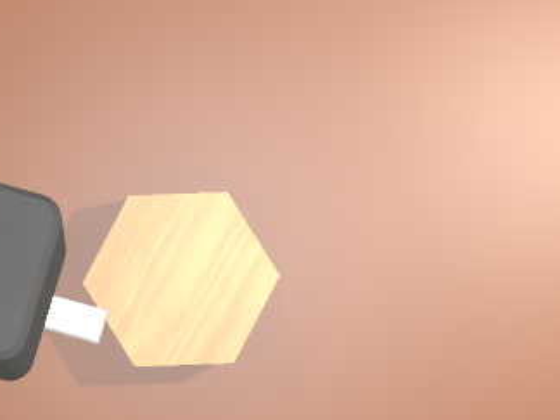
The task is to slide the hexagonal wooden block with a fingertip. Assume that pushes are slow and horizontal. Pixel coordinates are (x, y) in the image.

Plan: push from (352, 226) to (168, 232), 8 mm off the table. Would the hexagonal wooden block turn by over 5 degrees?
Yes.
